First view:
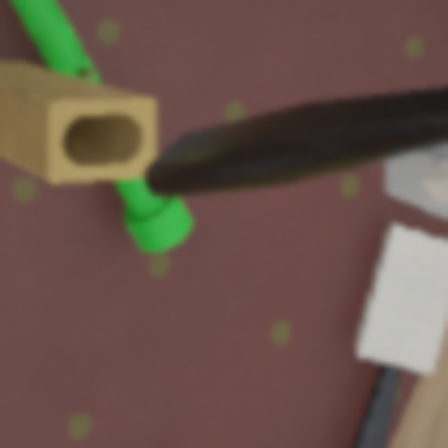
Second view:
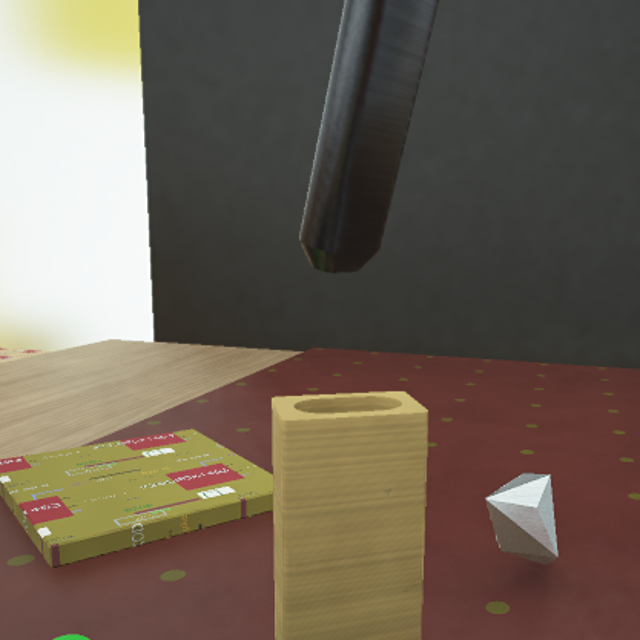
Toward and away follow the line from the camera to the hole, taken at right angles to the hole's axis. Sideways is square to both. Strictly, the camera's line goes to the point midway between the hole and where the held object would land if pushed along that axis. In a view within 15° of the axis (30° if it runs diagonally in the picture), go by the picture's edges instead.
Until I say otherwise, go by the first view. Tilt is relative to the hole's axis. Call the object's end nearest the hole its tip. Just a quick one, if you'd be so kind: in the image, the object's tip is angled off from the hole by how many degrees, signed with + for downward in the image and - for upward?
+11°
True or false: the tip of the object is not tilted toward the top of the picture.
True
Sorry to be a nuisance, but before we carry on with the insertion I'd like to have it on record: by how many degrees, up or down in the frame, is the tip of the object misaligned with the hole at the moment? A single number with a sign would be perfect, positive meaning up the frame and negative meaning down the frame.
-11°
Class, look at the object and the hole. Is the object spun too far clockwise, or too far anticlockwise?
anticlockwise
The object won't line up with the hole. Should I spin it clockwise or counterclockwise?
Spin it 34° clockwise.
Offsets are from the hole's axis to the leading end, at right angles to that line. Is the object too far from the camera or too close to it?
Too far from the camera, by 2.4 mm.
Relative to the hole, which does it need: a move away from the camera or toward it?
toward
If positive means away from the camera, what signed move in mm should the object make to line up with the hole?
-2.4 mm
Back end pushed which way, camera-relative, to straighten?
Away from the camera.
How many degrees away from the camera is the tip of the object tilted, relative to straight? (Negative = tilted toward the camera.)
14°
